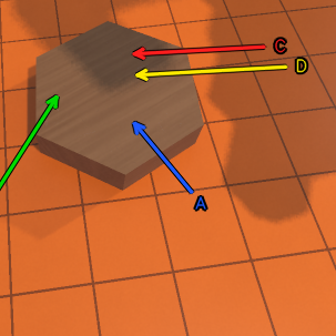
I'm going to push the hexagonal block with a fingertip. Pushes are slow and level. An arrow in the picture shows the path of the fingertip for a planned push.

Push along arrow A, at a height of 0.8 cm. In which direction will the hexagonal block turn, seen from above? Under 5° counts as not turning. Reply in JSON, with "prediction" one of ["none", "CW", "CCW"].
{"prediction": "none"}
